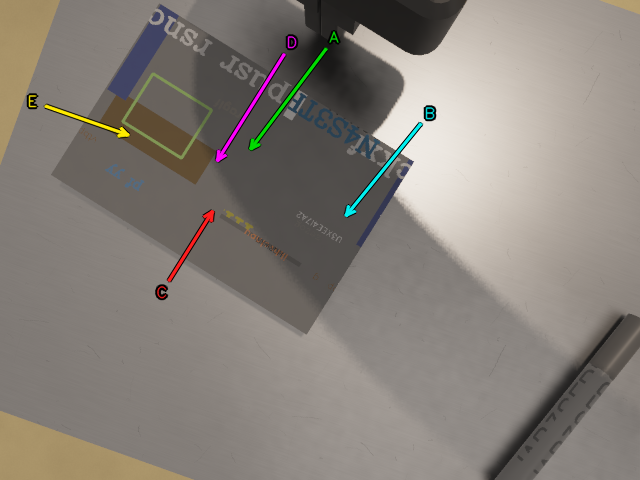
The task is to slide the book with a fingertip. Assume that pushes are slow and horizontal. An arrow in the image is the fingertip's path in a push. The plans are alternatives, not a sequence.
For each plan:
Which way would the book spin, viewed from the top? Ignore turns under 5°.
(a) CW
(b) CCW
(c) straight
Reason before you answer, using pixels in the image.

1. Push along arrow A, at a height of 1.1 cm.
Center of mass: (235, 170)
Path: (325, 49) to (251, 148)
The line of the push goes through the center of mass.
That leaves almost no lever to turn it.
Answer: c

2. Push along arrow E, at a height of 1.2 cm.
Center of mass: (235, 170)
Path: (46, 106) to (127, 134)
Looking along the push, its line passes 0.1 cm right of the center of mass.
That leaves almost no lever to turn it.
Answer: c

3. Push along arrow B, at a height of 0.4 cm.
Center of mass: (235, 170)
Path: (420, 124) to (346, 215)
Looking along the push, its line passes 7.1 cm left of the center of mass.
Pushing on the left turns it clockwise.
Answer: a
